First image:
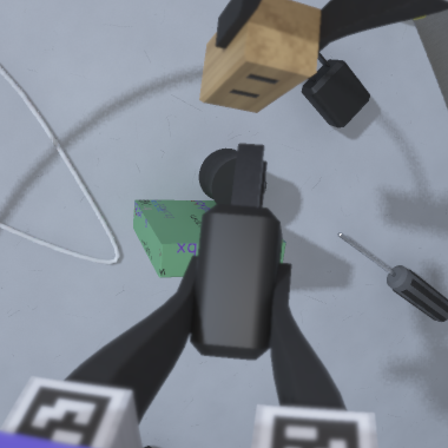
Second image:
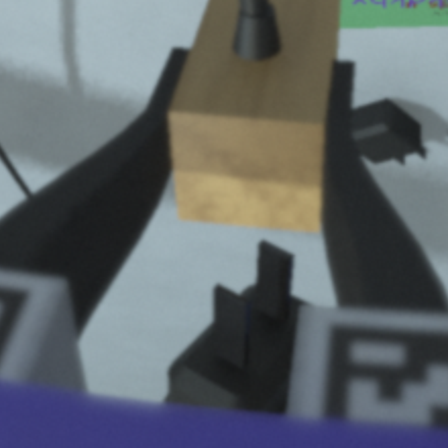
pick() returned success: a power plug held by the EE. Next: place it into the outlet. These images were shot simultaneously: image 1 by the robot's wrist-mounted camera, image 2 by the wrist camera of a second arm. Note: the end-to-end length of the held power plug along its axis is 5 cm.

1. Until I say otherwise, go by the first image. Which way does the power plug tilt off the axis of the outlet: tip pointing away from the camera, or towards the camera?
away
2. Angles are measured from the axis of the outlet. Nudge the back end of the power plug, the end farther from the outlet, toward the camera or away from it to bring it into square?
Away from it
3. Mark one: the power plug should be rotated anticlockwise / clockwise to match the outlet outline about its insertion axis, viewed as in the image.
clockwise
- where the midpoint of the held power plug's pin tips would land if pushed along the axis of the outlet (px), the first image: (260, 80)
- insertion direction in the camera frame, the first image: [0.06, -1.00, 0.04]
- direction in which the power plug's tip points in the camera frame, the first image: [0.08, -0.99, 0.11]
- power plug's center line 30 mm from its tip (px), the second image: (249, 384)
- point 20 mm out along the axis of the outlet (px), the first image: (246, 158)
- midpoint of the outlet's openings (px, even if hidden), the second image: (257, 156)
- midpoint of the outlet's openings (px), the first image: (253, 86)
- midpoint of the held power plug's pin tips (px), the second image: (254, 269)
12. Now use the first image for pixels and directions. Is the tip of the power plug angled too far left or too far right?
Too far right
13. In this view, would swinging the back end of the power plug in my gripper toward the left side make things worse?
Yes
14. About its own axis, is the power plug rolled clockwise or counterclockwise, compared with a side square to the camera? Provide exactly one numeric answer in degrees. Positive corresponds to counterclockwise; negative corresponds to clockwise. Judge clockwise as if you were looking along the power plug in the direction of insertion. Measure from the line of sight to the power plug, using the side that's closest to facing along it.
6
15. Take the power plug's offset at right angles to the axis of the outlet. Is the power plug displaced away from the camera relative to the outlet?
No
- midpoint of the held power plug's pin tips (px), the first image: (253, 152)
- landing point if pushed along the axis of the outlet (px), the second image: (252, 178)
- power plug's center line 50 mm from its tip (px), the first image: (234, 355)
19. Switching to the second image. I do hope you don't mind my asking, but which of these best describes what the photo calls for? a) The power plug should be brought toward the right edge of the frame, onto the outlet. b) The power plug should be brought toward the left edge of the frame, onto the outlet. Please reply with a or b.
a
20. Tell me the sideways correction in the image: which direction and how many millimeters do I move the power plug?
Right, 0.7 mm
